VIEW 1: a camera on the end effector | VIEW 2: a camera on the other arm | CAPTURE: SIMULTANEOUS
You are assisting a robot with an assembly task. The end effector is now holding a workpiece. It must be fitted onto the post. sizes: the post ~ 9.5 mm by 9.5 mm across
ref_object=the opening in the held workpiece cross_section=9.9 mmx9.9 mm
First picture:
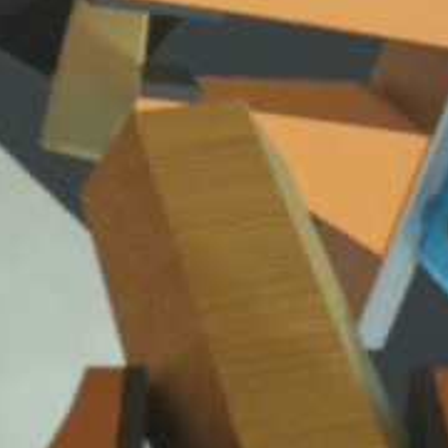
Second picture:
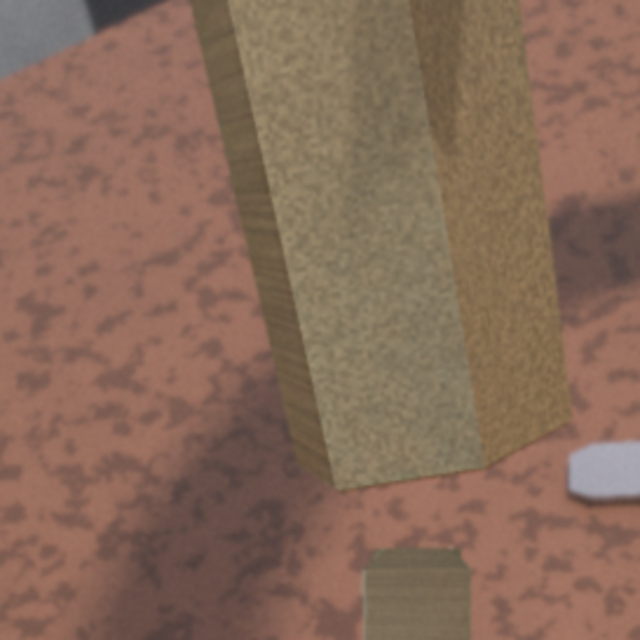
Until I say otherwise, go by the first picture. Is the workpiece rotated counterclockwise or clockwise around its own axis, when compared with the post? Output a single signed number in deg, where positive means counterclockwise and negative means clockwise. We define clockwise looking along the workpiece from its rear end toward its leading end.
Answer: 15
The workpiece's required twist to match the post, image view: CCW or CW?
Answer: CW
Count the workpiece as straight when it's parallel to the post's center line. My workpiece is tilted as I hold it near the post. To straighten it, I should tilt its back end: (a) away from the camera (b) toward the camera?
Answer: b
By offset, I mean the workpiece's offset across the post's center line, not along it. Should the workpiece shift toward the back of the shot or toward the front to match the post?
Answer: Toward the front
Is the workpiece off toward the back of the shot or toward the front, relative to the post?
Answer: Toward the back
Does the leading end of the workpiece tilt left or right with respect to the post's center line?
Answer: Left
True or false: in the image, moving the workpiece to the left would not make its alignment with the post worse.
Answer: True
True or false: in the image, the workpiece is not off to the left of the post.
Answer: True
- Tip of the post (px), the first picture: (87, 126)
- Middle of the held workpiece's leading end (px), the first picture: (184, 176)
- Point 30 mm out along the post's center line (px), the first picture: (63, 256)
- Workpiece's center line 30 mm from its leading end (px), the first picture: (256, 386)
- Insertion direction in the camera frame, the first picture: [0.02, -0.56, 0.83]
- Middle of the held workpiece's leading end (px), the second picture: (431, 445)
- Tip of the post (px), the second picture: (415, 548)
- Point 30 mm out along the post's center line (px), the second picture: (414, 196)
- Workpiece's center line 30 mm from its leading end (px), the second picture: (355, 26)
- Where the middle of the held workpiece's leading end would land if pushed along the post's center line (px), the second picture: (431, 546)
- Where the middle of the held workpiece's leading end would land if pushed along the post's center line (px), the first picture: (185, 145)
